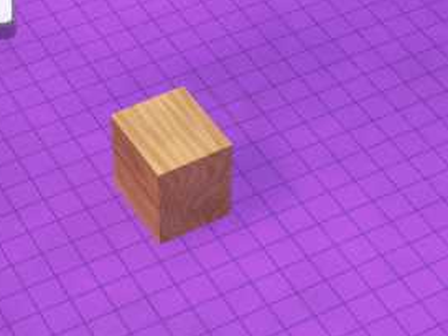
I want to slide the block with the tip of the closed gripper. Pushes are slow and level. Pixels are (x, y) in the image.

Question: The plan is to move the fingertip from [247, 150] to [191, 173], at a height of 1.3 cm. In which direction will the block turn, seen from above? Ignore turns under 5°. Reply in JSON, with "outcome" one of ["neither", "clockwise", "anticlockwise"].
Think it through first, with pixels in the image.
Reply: In the image, it goes mostly left.
The center of mass is at [171, 165]. Projected to the push's height, it's at [171, 182].
The push's line passes through the center of mass.
Pushing left, through the center of mass, slides it with almost no turn.
Answer: {"outcome": "neither"}
